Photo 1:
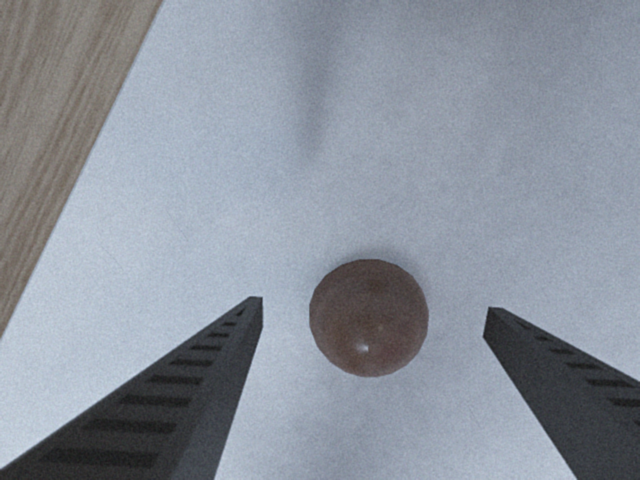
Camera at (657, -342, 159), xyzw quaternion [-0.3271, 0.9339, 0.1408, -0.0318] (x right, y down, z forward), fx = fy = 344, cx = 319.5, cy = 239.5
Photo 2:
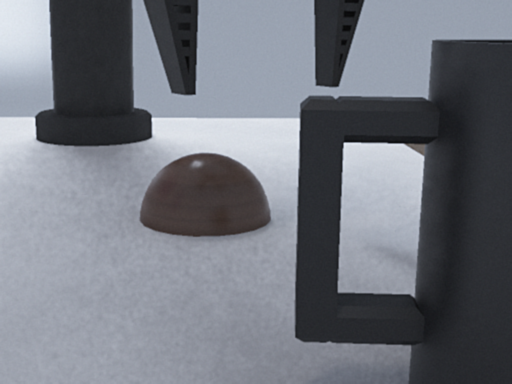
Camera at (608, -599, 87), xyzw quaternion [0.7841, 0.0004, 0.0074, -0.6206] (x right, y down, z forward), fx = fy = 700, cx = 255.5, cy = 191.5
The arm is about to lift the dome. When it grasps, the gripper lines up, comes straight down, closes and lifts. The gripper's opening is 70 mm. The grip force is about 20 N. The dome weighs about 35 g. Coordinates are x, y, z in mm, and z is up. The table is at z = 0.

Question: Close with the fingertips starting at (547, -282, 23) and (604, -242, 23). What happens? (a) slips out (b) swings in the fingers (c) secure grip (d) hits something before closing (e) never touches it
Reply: e

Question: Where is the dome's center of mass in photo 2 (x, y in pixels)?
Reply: (205, 194)
